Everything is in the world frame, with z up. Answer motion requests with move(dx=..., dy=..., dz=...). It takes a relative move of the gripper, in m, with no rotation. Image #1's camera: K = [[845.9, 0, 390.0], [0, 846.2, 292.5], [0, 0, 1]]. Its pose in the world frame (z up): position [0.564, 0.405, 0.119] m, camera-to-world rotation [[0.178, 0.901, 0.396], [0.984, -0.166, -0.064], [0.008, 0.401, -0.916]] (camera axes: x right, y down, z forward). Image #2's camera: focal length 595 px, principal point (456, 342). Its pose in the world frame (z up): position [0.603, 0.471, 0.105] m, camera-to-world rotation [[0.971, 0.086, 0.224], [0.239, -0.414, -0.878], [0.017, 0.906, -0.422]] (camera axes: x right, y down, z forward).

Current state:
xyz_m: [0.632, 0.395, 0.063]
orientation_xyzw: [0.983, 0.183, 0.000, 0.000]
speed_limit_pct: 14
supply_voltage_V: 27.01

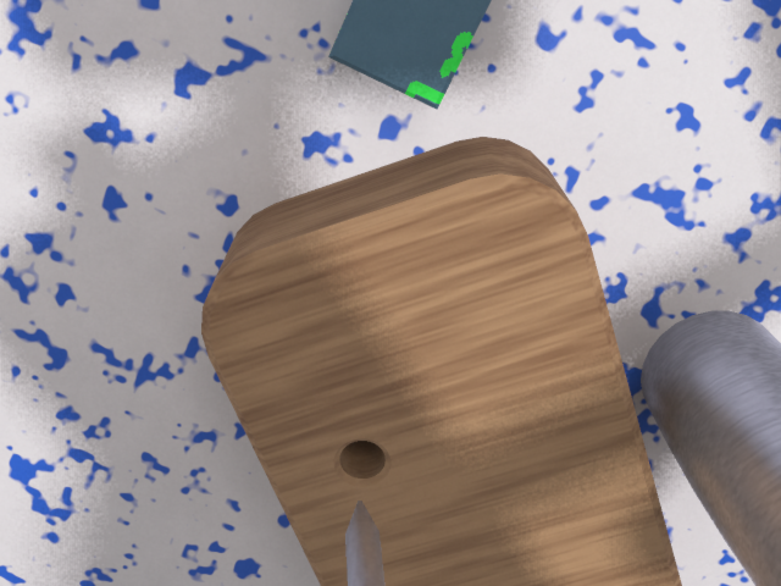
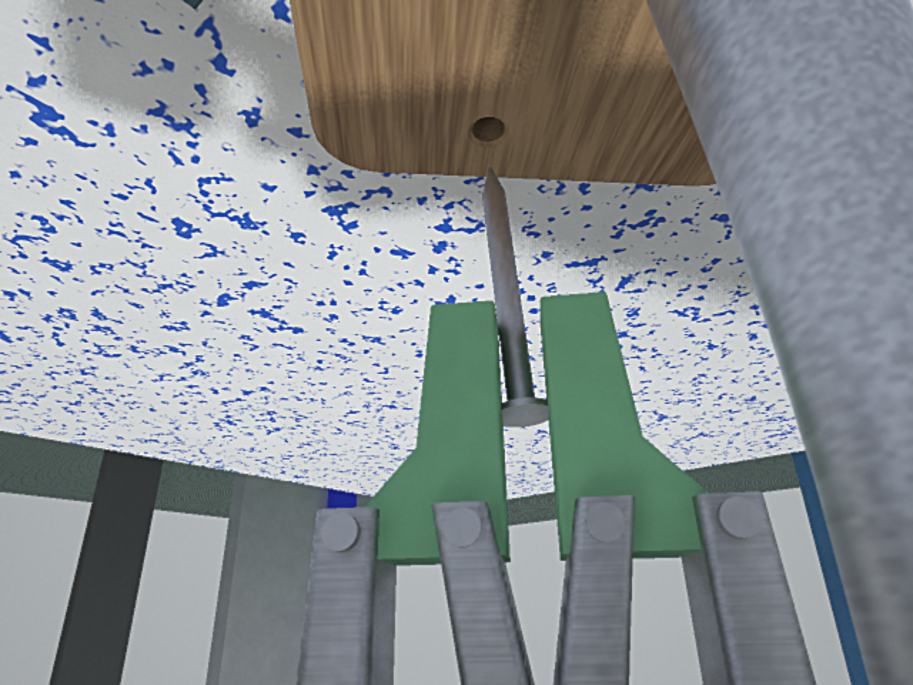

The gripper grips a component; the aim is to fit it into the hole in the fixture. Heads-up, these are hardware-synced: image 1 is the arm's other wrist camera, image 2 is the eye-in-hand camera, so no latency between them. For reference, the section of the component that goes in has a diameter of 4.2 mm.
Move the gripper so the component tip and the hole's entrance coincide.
move(dx=0.000, dy=0.000, dz=-0.009)
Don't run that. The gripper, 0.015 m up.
move(dx=0.000, dy=0.000, dz=0.015)
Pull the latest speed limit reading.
14%
